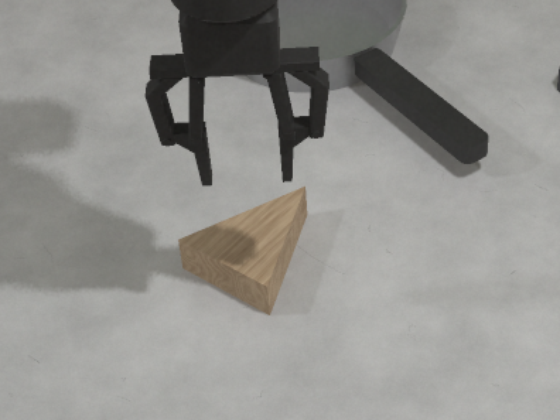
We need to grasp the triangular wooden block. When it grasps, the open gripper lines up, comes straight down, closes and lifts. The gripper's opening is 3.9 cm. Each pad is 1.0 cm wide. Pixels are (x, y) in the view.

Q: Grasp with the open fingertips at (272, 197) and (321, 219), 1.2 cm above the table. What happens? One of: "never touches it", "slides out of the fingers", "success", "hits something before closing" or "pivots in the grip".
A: success
